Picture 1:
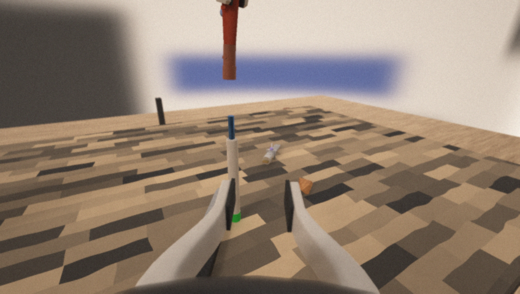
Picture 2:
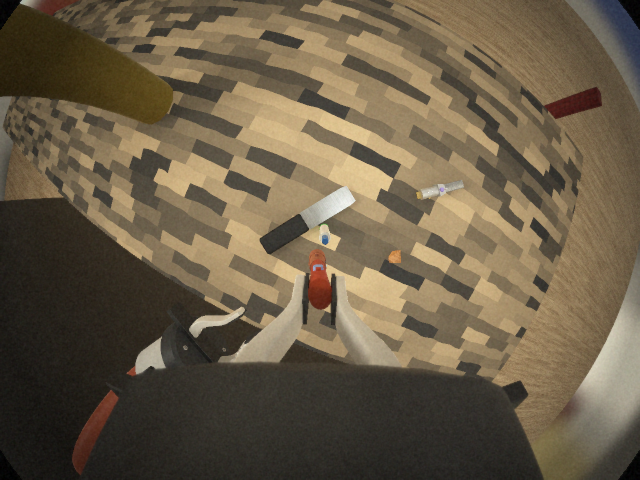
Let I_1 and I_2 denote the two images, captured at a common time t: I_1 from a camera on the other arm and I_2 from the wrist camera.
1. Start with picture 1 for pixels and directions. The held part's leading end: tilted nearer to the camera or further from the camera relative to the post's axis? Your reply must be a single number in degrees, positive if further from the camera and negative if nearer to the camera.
0

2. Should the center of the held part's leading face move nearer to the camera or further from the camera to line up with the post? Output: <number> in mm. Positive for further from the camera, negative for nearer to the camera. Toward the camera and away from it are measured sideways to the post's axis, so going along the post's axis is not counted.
7.4

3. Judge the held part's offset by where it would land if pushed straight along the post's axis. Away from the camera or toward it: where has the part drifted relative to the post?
Toward it

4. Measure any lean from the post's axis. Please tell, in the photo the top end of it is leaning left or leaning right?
right

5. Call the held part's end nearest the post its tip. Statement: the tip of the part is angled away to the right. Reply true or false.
false
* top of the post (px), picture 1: (230,115)
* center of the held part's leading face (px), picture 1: (229,79)
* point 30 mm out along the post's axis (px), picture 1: (229,77)
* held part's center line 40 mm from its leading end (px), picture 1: (230,17)
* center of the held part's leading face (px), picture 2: (317,256)
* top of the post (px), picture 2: (325,241)
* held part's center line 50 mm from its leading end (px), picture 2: (319,286)
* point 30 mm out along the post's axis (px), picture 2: (325,248)
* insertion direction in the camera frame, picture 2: [0.01, -0.15, 0.99]
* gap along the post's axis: 29.5 mm
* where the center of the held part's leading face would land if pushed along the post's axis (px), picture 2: (317,248)
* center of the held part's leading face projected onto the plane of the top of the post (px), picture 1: (231,118)
